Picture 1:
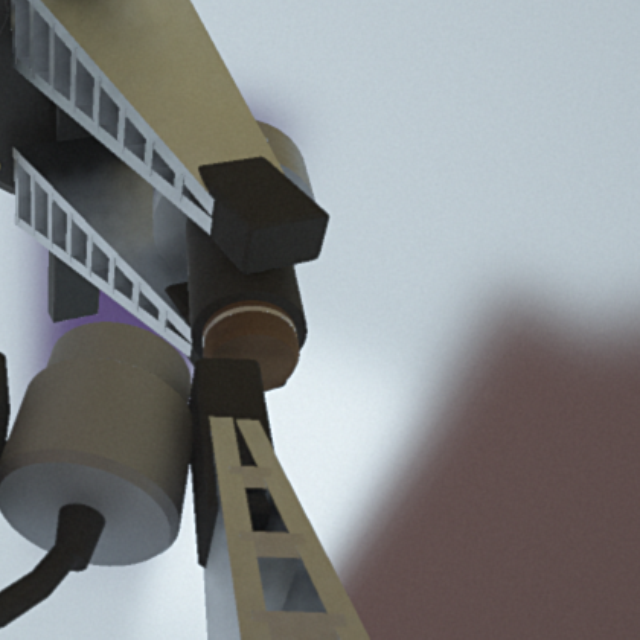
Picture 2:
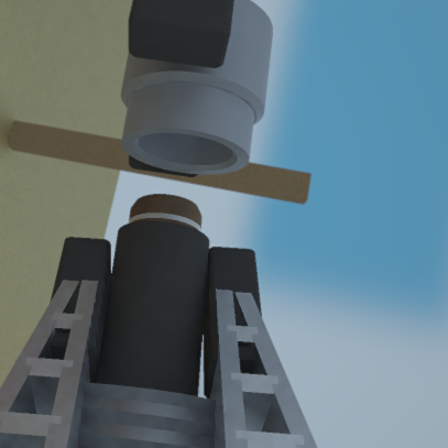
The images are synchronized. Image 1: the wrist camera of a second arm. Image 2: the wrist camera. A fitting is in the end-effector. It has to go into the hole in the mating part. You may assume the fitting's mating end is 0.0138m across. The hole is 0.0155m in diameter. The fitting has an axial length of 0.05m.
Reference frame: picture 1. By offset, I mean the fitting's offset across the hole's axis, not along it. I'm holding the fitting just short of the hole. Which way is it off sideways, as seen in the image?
Right.
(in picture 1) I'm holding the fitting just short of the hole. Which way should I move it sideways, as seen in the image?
Left.
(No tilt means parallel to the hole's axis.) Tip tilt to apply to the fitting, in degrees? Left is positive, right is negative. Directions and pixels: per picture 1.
+9°
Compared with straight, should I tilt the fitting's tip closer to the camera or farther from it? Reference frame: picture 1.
Farther from the camera.
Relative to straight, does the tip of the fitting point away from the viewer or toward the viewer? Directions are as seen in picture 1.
toward
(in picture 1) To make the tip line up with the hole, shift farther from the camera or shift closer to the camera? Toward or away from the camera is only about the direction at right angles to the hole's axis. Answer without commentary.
Farther
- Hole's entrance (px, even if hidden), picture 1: (119, 374)
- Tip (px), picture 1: (252, 365)
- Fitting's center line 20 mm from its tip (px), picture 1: (241, 278)
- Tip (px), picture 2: (166, 207)
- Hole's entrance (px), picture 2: (184, 153)
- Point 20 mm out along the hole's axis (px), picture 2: (166, 275)
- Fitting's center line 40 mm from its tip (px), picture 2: (141, 433)
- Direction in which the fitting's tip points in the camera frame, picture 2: [0.12, -0.90, 0.41]
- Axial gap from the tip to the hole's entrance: 4.7 mm
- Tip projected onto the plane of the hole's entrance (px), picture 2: (170, 183)
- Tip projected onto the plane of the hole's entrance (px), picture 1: (250, 389)
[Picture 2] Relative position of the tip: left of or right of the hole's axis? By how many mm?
Left, 1.7 mm
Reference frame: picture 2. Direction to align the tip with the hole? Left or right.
Right
